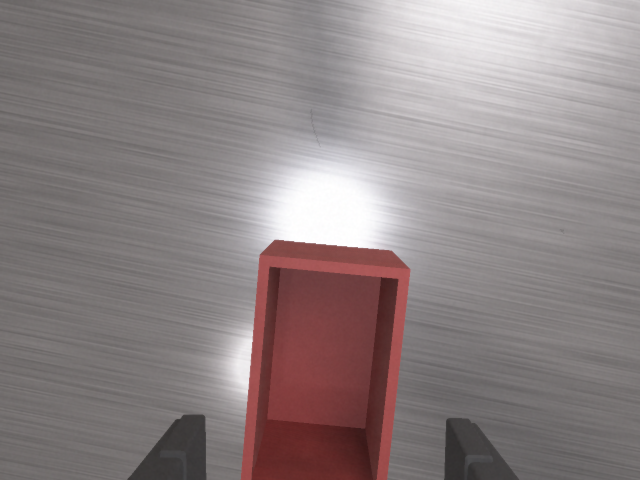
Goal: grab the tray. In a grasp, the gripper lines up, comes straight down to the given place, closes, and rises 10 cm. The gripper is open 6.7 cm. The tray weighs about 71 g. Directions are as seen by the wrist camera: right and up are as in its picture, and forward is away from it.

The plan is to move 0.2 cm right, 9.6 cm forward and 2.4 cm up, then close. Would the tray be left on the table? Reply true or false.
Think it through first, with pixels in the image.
Open fingertips: (255, 319) and (401, 320)
Their height above the table: 1.4 cm
Way in: clear.
The fingers overlap it by 4.6 cm from their tips.
Width at the pads: 5.7 cm
Once gripped, the pads press on it about 5° from head-on.
Weight: about 71 g
Center of mass: (323, 354), 1.3 cm horizontally from the middle of where it's gripped
The pads can hold that.
Answer: false
